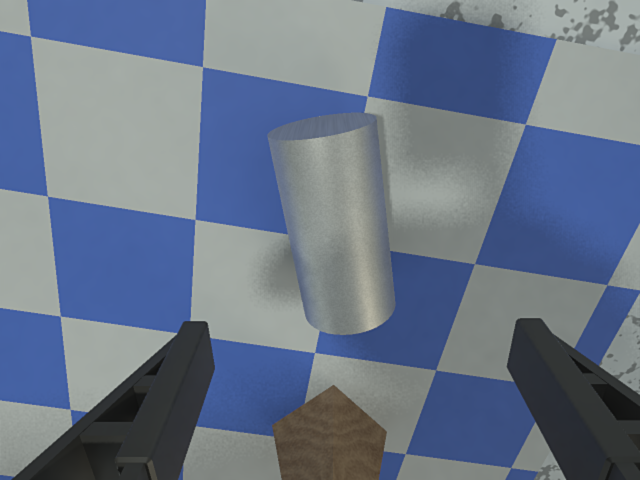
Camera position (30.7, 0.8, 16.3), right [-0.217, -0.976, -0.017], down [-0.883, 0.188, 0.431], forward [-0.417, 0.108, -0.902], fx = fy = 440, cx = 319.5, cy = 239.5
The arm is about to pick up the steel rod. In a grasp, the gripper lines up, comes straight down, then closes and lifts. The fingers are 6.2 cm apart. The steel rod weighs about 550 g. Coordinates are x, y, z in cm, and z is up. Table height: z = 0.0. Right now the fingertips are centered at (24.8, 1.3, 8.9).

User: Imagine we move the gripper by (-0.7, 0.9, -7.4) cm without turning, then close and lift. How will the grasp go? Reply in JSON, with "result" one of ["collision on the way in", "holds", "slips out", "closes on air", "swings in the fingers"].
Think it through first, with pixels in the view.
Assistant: Open fingertips: (242, 233) and (410, 231)
Their height above the table: 1.5 cm
Way in: clear.
The fingers overlap it by 2.0 cm from their tips.
Width at the pads: 3.6 cm
Once gripped, the pads press on it about 5° from head-on.
Weight: about 550 g
Center of mass: (336, 224), 0.5 cm horizontally from the middle of where it's gripped
The pads can hold that.
Answer: {"result": "holds"}

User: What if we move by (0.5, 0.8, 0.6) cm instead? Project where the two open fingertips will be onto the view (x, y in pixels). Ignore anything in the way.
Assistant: (155, 354) and (476, 351)
